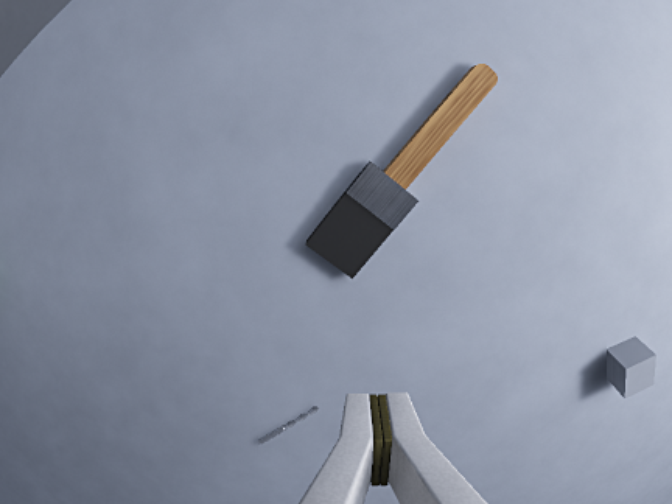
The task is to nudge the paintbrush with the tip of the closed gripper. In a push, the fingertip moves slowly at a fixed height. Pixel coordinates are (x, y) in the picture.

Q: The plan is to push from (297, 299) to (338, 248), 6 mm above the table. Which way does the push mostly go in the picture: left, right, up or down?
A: up

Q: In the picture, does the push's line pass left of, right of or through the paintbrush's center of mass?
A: Through it

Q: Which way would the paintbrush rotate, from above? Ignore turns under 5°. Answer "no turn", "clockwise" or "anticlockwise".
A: no turn
